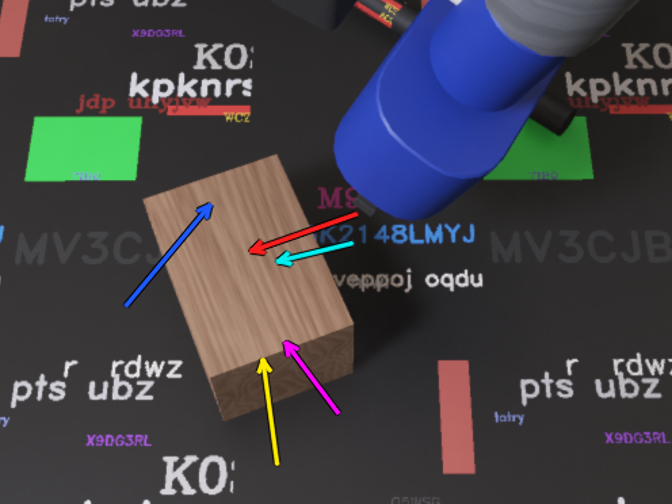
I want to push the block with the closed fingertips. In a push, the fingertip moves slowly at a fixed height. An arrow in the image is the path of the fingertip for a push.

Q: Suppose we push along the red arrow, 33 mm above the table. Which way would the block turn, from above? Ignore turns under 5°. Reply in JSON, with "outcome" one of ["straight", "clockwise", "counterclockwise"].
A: {"outcome": "counterclockwise"}

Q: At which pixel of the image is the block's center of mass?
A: (250, 288)

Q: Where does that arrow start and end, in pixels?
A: From (355, 214) to (251, 250)
